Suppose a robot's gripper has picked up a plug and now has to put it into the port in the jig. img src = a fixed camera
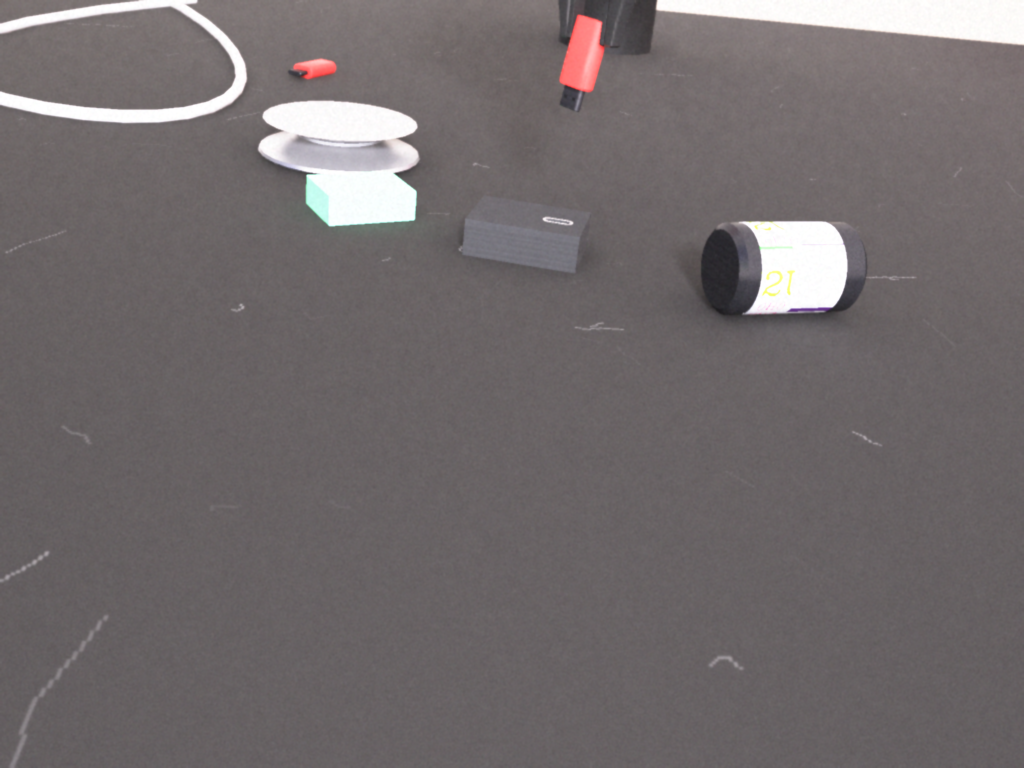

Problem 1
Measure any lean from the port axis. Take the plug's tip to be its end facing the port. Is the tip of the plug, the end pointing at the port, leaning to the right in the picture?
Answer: No
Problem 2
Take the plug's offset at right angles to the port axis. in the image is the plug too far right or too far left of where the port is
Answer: too far left
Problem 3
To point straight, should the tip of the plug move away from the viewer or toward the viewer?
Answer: away
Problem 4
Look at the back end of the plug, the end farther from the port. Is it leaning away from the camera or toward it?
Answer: Away
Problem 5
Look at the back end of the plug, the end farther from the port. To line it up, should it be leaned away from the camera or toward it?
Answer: Toward it
